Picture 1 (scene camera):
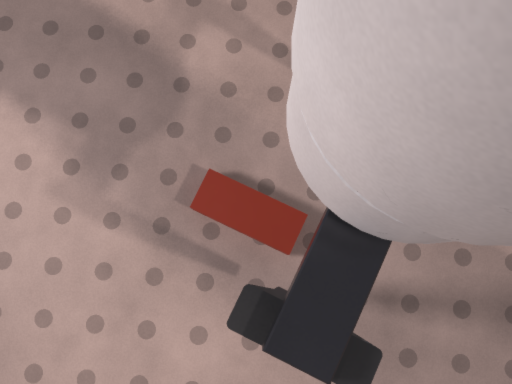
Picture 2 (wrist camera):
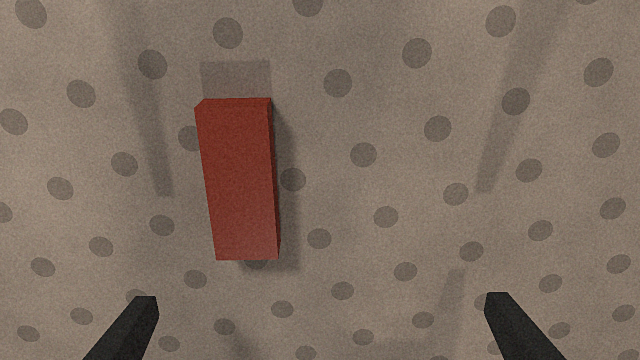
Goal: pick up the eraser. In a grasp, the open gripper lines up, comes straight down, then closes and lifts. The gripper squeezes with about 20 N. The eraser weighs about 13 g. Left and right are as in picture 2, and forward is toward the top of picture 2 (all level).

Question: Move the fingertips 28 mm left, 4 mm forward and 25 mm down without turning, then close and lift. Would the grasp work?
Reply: Yes.

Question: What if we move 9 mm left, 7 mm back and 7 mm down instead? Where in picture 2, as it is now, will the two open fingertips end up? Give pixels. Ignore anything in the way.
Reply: [142, 308] and [449, 305]

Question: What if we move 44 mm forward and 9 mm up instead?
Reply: [120, 201] and [523, 196]

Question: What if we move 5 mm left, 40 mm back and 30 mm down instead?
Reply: [184, 329] and [434, 326]

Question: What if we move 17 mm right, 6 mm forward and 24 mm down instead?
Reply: [222, 249] and [510, 246]
